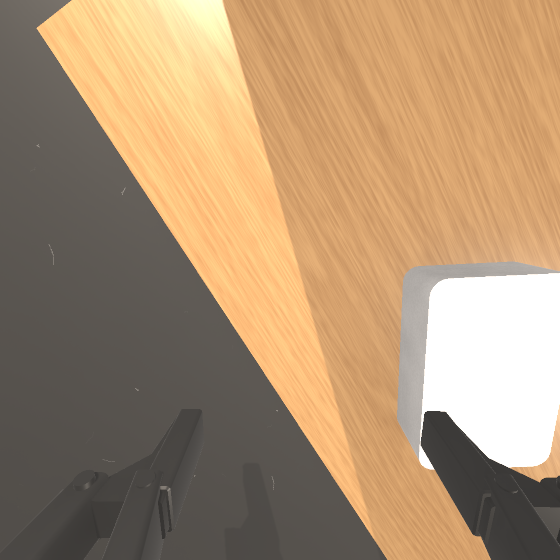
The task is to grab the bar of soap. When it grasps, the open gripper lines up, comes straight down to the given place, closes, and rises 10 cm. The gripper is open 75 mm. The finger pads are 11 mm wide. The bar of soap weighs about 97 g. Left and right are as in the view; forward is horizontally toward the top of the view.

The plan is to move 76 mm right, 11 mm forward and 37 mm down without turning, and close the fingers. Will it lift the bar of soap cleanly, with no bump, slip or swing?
Yes

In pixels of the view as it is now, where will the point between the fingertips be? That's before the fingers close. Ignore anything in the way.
(471, 349)

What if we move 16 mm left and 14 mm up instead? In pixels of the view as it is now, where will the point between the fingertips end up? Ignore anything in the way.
(261, 461)

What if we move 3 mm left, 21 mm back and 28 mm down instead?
(299, 423)

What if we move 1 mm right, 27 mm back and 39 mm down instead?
(305, 417)
